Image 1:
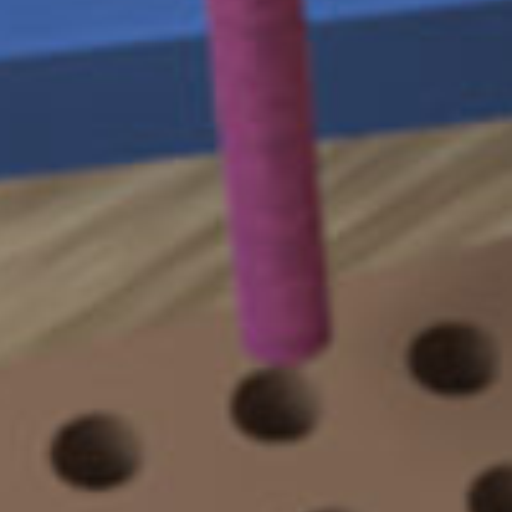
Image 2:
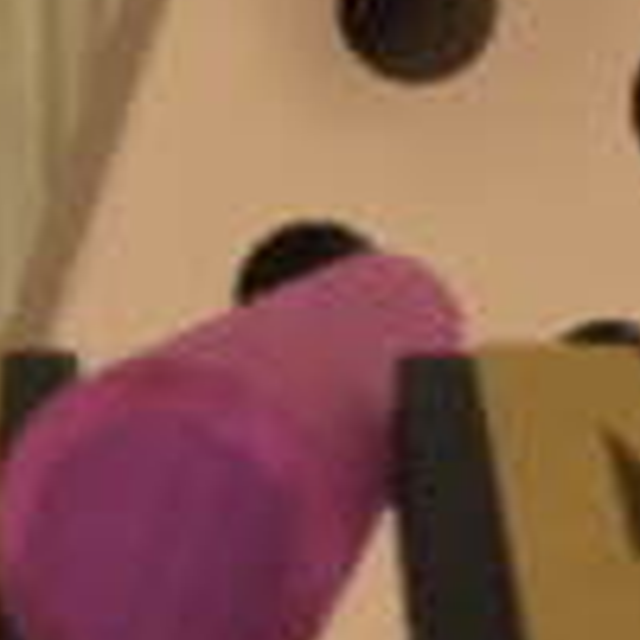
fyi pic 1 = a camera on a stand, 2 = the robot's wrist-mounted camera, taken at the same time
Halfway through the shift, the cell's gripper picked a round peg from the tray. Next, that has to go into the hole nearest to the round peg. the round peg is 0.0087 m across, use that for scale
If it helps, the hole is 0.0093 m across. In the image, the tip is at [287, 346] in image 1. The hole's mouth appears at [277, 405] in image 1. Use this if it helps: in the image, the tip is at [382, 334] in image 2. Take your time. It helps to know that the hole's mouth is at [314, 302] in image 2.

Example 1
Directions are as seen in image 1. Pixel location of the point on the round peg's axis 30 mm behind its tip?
[262, 79]
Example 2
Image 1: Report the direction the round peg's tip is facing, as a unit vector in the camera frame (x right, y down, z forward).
[0.08, 0.84, 0.54]
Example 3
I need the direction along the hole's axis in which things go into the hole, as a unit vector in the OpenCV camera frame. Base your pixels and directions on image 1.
[0.04, 0.68, 0.73]
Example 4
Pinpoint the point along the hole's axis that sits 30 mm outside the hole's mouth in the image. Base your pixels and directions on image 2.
[406, 409]
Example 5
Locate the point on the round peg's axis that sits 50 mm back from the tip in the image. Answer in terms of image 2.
[284, 427]
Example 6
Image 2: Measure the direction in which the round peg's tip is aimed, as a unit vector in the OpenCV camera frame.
[0.16, 0.10, 0.98]
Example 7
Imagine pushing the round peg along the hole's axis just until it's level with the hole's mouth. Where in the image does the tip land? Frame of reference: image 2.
[351, 301]
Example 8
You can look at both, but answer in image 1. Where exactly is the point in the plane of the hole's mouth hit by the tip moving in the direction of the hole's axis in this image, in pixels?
[291, 418]
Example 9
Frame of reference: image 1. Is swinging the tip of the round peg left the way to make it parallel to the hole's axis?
Yes
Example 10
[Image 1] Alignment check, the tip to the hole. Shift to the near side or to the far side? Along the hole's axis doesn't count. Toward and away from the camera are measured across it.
Far side
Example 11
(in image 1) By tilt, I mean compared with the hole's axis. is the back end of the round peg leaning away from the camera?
yes
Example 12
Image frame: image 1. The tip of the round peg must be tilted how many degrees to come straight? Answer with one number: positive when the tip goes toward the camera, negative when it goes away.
-14°
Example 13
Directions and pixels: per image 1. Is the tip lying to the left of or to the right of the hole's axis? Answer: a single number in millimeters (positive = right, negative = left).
1.2
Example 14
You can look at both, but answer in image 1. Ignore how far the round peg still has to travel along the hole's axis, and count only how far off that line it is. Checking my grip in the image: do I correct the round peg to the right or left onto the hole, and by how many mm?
Left, 1.2 mm
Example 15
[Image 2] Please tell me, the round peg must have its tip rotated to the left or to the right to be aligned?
To the left.
